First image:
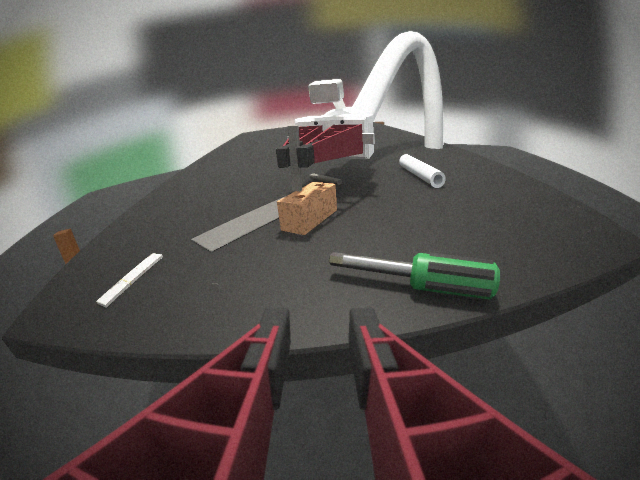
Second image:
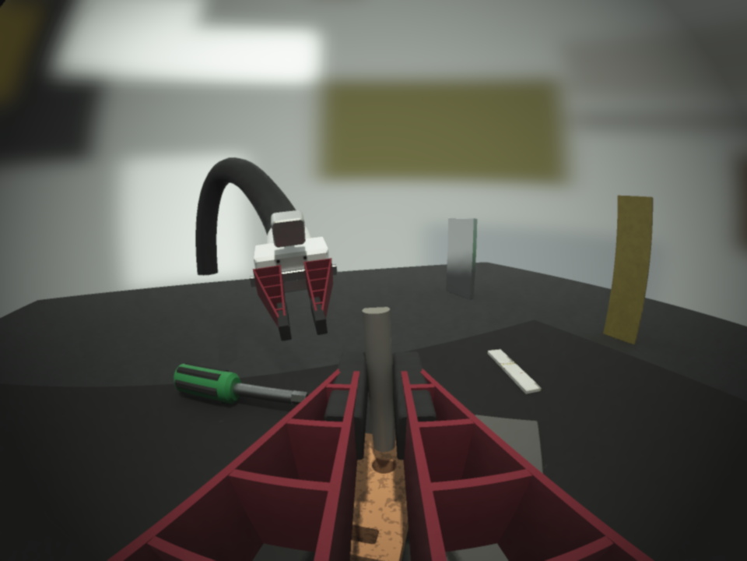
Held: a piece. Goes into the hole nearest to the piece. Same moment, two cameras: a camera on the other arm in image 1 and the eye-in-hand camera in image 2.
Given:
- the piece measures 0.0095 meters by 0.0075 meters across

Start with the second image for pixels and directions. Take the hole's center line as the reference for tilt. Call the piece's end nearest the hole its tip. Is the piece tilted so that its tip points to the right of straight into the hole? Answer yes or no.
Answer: yes

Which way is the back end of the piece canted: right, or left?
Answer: It's canted left.

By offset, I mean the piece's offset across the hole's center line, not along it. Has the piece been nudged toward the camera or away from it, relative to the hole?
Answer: Away from it

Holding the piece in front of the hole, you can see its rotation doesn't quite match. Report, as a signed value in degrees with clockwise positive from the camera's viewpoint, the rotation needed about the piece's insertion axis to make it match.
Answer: +12 degrees
